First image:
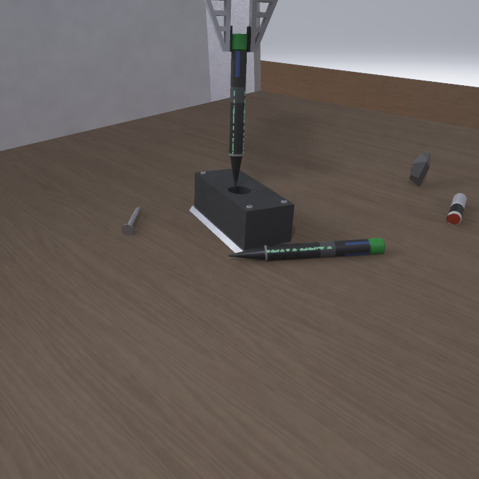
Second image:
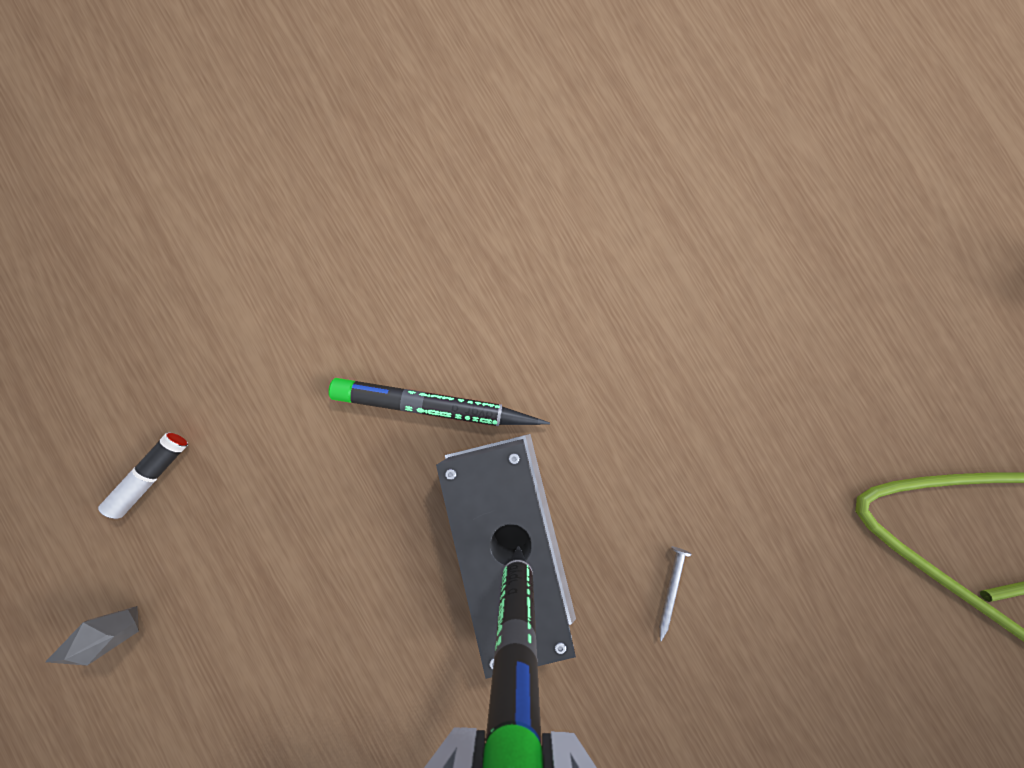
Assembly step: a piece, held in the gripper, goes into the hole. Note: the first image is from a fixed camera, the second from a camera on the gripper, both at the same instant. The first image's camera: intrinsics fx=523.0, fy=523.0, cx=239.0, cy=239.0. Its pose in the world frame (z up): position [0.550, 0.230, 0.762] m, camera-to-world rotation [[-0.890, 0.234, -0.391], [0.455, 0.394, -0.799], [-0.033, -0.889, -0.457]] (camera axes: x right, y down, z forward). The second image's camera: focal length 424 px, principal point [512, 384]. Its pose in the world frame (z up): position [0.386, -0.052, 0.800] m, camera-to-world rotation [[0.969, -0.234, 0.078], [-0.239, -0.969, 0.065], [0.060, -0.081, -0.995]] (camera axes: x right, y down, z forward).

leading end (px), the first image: [235, 187]
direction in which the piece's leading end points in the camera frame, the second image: [0.03, -0.01, 1.00]

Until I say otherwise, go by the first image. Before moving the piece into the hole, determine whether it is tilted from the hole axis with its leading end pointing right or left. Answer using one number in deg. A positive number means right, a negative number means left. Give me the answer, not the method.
1

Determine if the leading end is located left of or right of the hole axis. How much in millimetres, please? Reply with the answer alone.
left, 3.3 mm

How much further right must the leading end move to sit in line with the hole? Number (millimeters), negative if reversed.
3.3
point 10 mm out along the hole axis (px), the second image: [510, 553]
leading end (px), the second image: [518, 547]
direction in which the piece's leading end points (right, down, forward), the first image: [-0.03, 0.93, 0.36]
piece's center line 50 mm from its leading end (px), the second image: [516, 610]
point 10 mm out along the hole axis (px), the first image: [240, 177]
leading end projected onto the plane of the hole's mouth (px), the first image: [235, 190]
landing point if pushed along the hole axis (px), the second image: [518, 546]
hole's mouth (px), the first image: [239, 190]

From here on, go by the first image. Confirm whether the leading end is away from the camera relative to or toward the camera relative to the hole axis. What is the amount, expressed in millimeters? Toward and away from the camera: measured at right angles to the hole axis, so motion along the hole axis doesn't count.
toward, 0.5 mm
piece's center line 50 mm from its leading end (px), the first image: [237, 122]
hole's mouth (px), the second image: [510, 545]

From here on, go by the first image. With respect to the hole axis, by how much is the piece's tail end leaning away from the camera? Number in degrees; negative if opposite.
4

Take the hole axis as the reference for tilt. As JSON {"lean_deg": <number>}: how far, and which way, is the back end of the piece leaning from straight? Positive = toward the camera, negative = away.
{"lean_deg": -4}

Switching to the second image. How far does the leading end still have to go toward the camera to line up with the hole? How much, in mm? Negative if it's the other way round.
0.1

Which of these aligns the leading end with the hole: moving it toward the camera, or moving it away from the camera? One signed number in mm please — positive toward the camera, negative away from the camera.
0.1

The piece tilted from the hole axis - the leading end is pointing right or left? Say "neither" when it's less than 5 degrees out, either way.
neither
